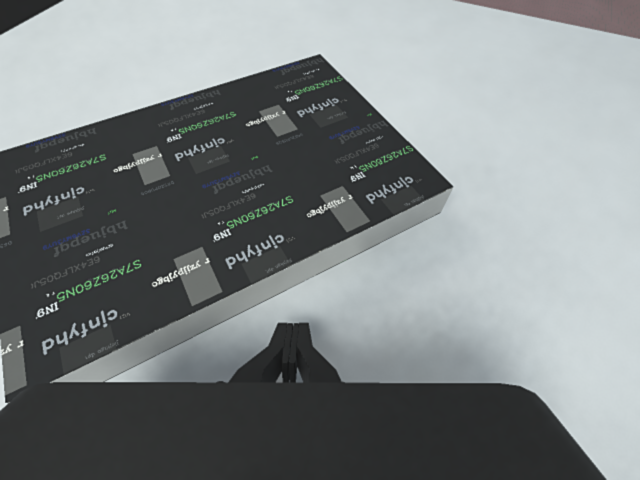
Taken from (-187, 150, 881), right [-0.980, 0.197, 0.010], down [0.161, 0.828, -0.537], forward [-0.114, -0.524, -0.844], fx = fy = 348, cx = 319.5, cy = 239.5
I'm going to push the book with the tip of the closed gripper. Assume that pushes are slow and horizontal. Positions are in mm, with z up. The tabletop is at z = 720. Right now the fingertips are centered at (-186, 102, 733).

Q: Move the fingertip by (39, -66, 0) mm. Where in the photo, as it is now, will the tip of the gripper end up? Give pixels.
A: (198, 225)

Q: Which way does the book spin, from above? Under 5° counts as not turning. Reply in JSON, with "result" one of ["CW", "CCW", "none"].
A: {"result": "CW"}
